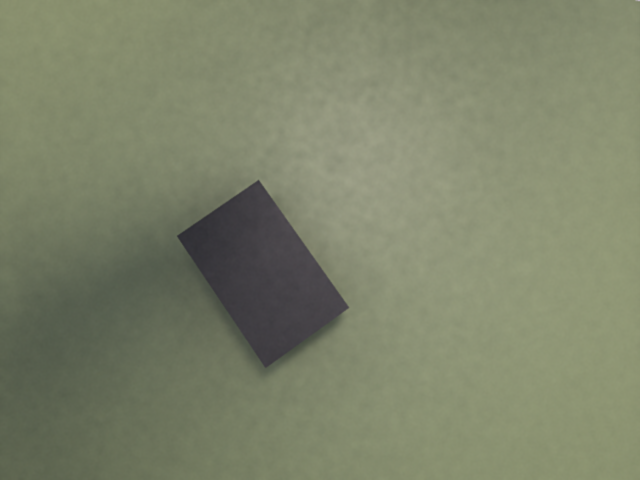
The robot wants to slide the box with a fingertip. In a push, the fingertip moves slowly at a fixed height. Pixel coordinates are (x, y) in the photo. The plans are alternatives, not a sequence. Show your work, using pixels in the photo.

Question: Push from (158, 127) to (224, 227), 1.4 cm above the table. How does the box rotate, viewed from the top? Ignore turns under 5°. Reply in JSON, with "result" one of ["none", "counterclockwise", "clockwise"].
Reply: Center of mass: (266, 272)
Looking along the push, its line passes 0.4 cm right of the center of mass.
That leaves almost no lever to turn it.
Answer: {"result": "none"}

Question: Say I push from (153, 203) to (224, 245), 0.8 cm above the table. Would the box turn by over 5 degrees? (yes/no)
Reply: Center of mass: (266, 272)
Looking along the push, its line passes 0.1 cm left of the center of mass.
That leaves almost no lever to turn it.
Answer: no

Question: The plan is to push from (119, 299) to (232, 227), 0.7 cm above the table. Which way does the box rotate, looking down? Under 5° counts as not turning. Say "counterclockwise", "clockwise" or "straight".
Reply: Center of mass: (266, 272)
Looking along the push, its line passes 2.6 cm left of the center of mass.
Pushing on the left turns it clockwise.
Answer: clockwise

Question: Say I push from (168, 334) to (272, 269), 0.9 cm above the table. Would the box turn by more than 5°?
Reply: Center of mass: (266, 272)
The line of the push goes through the center of mass.
That leaves almost no lever to turn it.
Answer: No.
